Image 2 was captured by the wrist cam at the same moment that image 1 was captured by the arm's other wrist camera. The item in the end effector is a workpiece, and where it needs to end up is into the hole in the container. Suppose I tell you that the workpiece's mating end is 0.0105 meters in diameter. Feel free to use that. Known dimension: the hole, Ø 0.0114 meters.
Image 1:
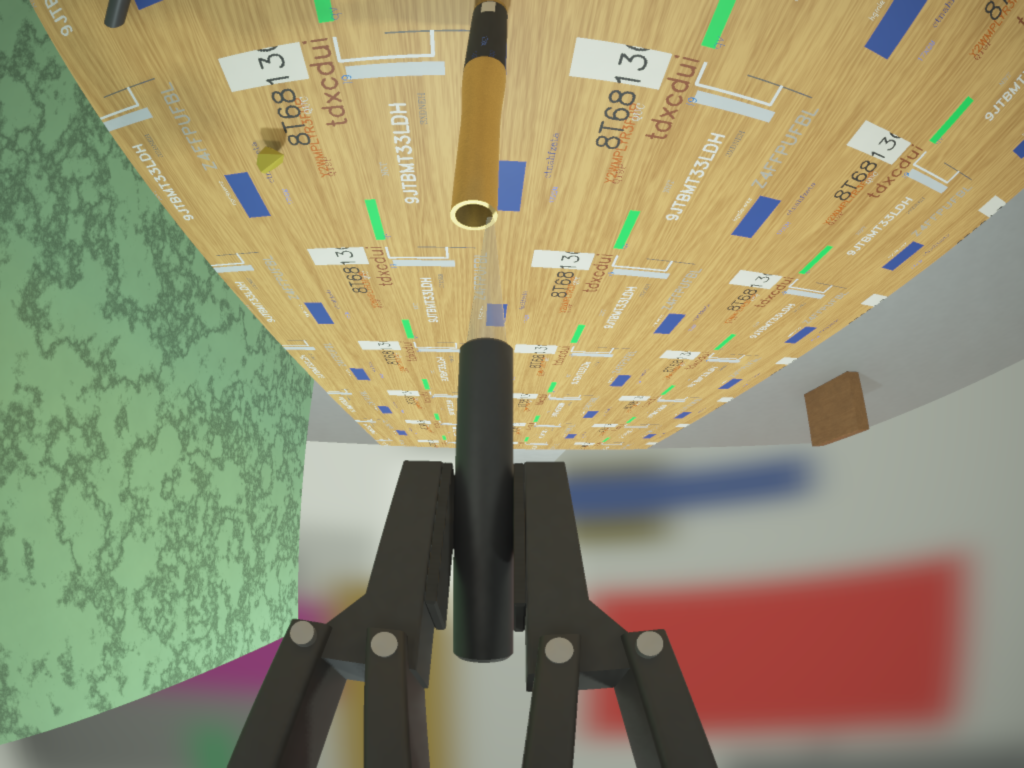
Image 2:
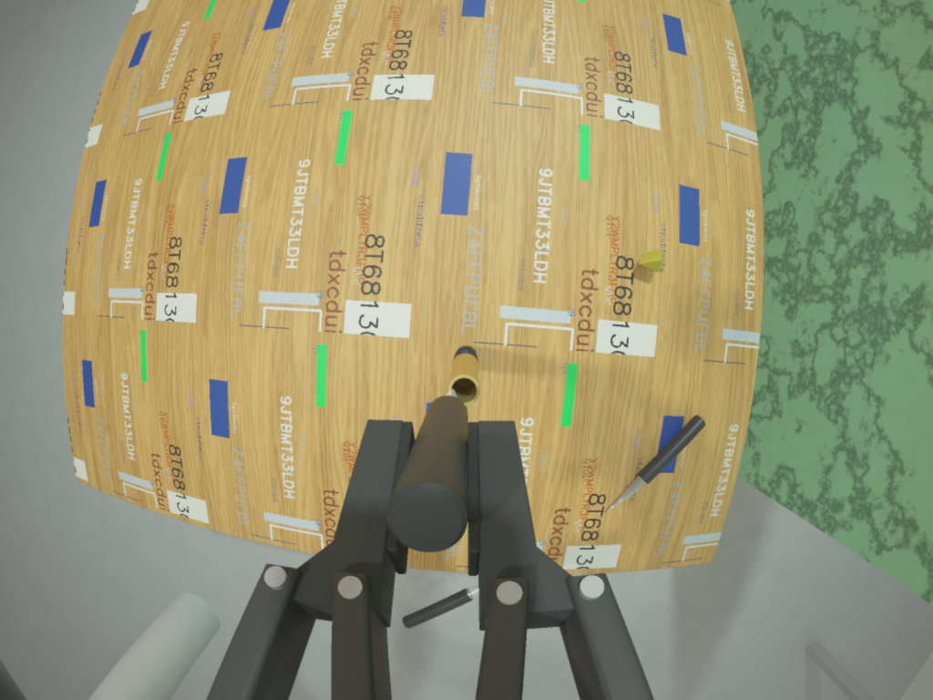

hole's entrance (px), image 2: (464, 390)
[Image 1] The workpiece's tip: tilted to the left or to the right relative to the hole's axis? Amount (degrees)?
0 deg
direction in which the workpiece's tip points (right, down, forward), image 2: [0.00, -0.08, 1.00]
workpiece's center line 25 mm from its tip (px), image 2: (450, 403)
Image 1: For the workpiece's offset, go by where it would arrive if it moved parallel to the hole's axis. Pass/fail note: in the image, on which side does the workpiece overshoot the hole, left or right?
Right
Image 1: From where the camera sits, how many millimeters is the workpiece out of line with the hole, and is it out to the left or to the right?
5 mm, to the right
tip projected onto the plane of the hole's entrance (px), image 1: (490, 215)
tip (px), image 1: (490, 218)
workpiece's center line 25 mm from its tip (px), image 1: (488, 290)
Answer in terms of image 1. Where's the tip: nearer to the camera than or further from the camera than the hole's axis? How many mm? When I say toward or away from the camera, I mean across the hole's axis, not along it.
1 mm nearer
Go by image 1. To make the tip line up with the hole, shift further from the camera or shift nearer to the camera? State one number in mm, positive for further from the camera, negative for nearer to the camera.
1
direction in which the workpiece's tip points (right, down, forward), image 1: [0.00, -0.95, 0.33]
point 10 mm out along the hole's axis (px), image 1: (472, 242)
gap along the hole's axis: 2 mm
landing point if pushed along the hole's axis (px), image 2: (452, 391)
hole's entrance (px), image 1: (473, 215)
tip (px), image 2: (452, 391)
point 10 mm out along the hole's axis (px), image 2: (463, 394)
